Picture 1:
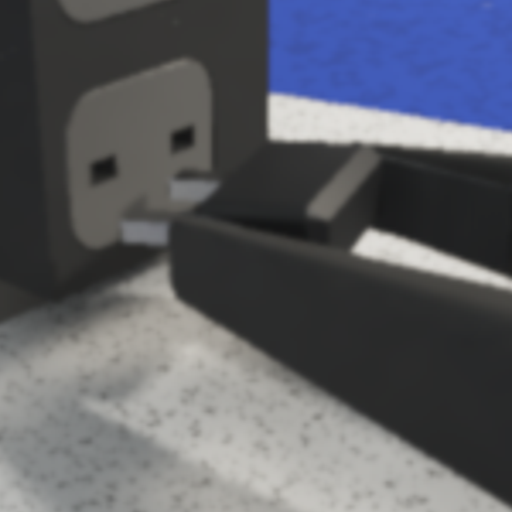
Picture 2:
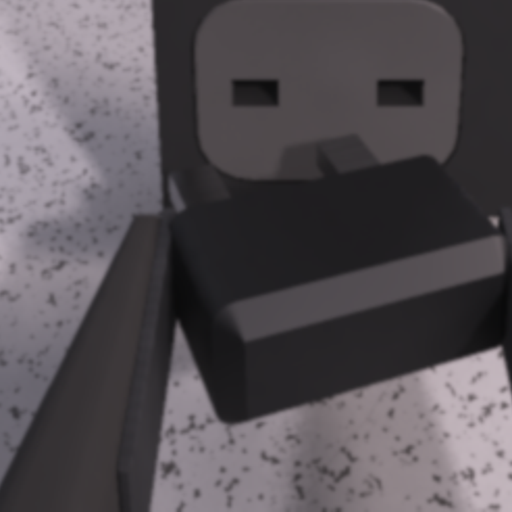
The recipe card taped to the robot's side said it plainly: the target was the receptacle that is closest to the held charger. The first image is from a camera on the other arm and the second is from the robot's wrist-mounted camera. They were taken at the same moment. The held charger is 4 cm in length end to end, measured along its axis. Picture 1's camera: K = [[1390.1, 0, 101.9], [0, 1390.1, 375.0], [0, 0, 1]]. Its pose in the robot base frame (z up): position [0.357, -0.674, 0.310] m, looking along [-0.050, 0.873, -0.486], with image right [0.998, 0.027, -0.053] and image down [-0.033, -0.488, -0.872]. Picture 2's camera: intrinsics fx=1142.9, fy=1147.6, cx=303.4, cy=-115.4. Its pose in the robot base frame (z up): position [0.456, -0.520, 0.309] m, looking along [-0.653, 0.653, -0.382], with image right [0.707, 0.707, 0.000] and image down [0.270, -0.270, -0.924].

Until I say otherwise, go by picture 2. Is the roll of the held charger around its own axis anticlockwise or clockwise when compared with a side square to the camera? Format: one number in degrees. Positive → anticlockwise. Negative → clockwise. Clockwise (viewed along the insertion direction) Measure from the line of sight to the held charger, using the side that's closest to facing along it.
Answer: -26.0

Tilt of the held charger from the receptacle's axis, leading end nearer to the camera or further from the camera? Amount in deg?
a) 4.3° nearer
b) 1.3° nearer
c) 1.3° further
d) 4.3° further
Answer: d

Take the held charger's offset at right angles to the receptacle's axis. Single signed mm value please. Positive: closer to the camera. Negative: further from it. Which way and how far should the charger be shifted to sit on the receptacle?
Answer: 4.6

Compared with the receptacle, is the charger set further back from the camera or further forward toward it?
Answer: Further back
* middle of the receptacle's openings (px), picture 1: (143, 154)
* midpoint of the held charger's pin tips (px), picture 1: (151, 203)
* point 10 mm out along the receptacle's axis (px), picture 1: (180, 165)
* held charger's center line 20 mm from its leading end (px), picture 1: (250, 209)
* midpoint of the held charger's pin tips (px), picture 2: (264, 162)
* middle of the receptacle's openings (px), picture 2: (327, 93)
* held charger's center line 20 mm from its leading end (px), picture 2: (314, 242)
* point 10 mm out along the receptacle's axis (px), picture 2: (329, 131)
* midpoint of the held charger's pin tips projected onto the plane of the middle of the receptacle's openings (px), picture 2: (266, 118)
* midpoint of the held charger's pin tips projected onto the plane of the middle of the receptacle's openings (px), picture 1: (111, 189)
